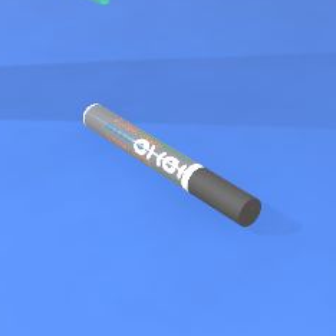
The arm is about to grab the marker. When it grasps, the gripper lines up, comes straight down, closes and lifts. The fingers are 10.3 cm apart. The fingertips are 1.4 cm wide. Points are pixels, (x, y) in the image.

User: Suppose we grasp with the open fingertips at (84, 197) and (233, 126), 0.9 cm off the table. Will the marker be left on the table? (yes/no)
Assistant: no
